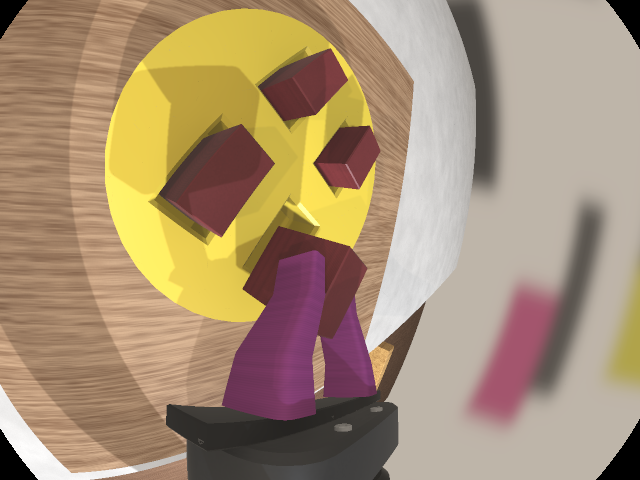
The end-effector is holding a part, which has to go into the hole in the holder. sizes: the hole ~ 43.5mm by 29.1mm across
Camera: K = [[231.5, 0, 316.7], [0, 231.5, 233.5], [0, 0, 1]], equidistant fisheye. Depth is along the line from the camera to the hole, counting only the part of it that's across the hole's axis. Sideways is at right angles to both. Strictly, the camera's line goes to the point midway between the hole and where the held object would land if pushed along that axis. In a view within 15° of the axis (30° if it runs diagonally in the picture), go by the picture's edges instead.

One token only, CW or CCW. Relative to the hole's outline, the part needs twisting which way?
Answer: CW
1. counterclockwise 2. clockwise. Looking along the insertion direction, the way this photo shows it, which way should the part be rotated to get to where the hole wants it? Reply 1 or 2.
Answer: 2
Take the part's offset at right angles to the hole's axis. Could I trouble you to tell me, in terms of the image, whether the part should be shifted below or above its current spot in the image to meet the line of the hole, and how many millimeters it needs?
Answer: Above, 13 mm
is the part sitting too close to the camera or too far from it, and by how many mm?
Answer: too close to the camera, 5 mm
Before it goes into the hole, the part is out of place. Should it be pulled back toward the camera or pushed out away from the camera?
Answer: Pushed out
